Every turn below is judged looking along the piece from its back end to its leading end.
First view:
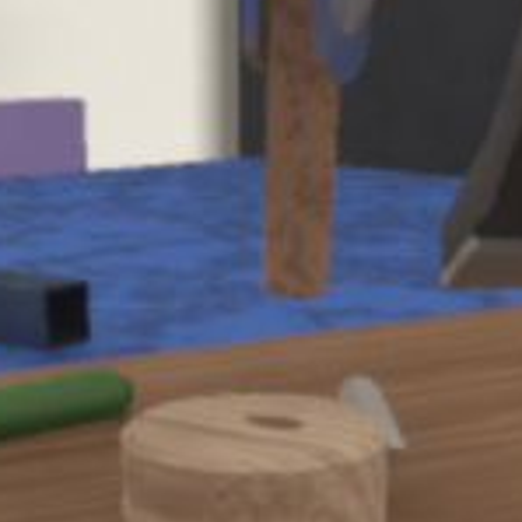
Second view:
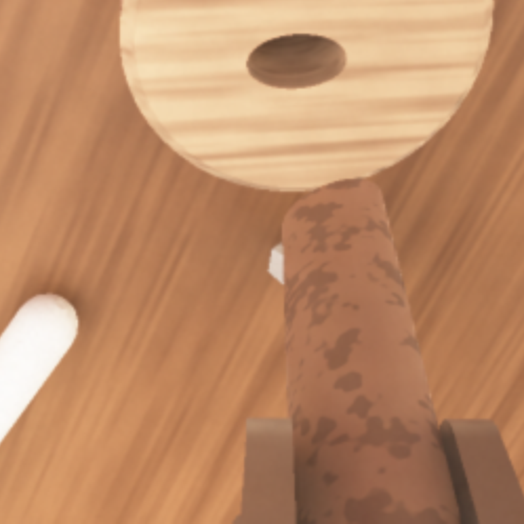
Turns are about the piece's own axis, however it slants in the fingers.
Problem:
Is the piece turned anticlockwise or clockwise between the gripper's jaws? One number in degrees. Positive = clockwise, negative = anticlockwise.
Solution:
-29
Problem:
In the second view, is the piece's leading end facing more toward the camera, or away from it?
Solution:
away
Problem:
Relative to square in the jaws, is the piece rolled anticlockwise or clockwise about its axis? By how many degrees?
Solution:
29 degrees anticlockwise
